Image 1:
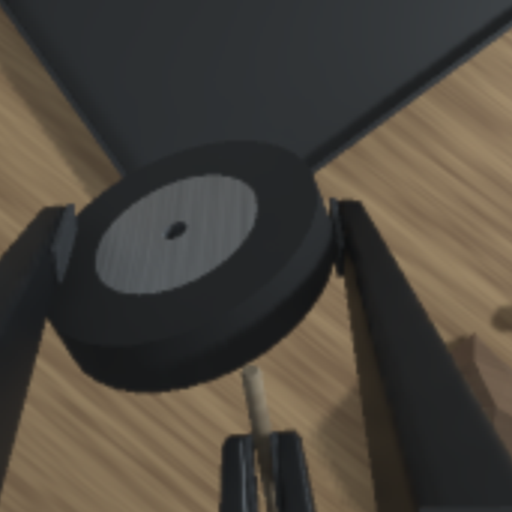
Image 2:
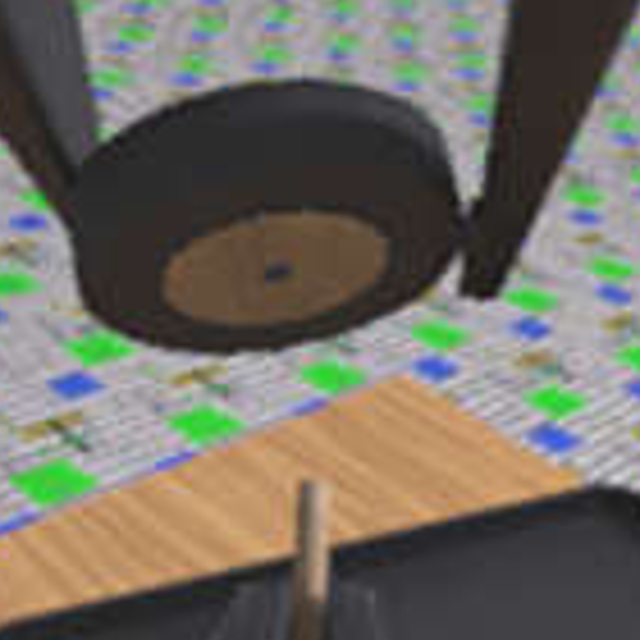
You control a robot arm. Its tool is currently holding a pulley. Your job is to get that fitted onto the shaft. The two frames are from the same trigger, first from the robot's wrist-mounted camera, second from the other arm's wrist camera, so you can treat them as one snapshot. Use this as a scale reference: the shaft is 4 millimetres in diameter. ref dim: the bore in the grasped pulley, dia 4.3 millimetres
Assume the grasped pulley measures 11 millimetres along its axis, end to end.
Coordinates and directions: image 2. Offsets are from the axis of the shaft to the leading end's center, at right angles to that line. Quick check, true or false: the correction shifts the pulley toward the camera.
False
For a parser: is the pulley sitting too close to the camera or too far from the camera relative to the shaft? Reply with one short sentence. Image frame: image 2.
It is too close to the camera.
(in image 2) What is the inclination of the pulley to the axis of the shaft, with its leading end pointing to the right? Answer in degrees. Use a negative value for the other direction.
12
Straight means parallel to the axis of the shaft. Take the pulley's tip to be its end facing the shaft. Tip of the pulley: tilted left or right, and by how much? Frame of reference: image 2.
Right by 12°
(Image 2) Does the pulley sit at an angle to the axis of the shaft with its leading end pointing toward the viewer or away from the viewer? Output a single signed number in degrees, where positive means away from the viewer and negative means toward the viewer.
3
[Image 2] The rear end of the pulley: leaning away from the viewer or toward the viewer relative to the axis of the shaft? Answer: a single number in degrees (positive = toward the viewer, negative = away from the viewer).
3
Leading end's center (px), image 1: [199, 278]
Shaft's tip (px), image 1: [250, 370]
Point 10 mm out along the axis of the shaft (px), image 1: [243, 330]
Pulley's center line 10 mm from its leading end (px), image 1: [178, 236]
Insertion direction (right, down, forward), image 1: [0.14, 0.89, 0.44]
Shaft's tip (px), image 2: [312, 482]
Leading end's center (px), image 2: [276, 273]
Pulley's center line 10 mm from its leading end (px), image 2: [263, 205]
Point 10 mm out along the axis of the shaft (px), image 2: [315, 408]
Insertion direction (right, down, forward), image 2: [0.00, 0.92, -0.38]
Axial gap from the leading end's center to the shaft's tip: 26.6 mm
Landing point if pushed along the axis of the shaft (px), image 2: [267, 467]
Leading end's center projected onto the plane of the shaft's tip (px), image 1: [223, 392]
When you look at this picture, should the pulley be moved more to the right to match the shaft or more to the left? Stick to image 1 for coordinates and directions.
right
